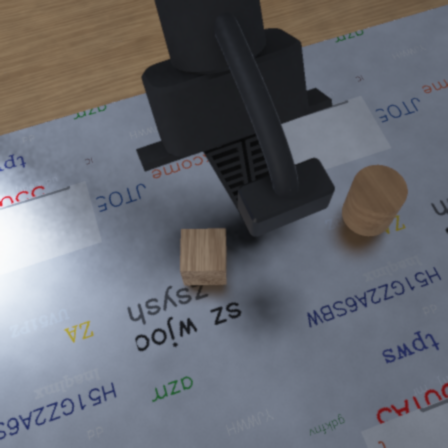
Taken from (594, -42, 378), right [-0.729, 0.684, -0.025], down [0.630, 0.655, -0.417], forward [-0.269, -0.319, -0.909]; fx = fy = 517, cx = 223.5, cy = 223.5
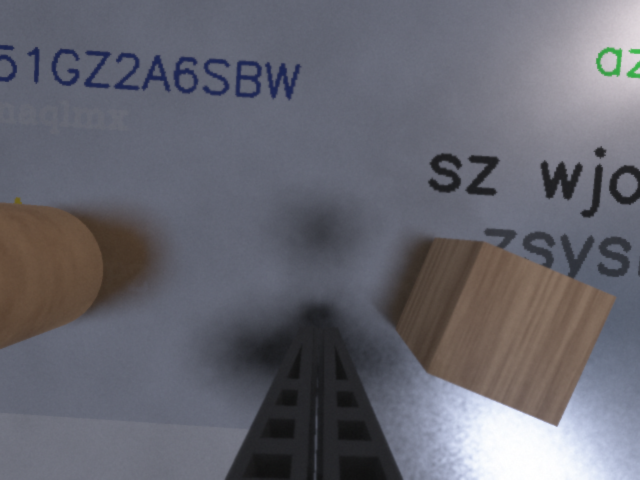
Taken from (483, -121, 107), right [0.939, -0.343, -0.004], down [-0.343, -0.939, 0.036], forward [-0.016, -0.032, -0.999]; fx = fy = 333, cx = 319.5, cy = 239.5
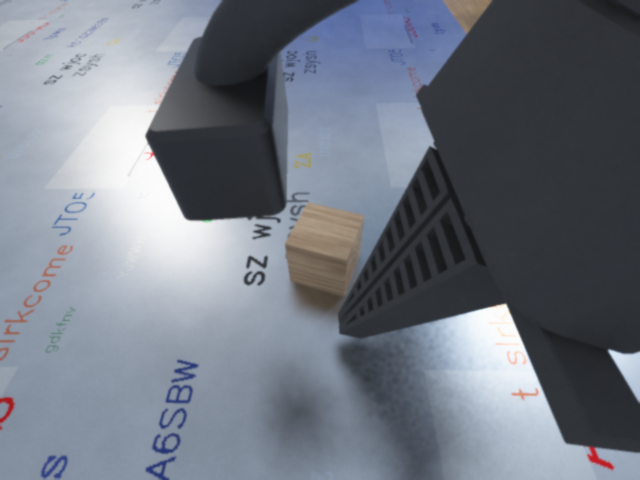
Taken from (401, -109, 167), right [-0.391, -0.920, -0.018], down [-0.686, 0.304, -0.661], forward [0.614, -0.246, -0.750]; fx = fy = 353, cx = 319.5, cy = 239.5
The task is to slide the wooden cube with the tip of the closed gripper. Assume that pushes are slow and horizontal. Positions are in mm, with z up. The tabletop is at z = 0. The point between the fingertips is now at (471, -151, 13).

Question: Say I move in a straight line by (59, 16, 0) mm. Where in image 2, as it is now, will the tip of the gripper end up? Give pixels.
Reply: (498, 218)

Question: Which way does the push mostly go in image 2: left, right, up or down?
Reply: right

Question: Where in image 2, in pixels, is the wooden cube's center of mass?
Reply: (485, 316)

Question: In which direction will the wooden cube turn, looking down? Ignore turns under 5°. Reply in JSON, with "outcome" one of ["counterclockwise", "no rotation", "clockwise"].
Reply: {"outcome": "clockwise"}
